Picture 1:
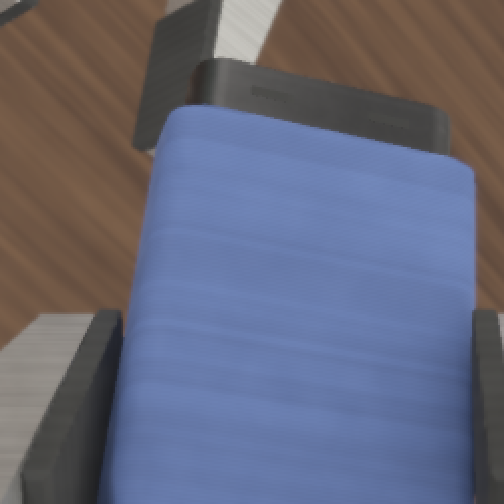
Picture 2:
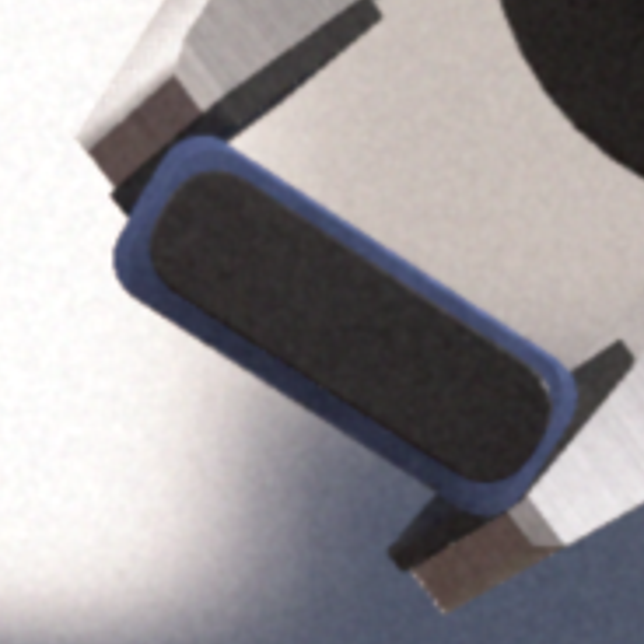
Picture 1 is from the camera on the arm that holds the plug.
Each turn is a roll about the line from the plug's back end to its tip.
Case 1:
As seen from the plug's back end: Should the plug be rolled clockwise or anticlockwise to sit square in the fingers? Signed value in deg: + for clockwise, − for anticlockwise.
-20

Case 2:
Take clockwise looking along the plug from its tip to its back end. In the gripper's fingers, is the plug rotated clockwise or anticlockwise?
anticlockwise

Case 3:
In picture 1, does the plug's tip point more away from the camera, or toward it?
away
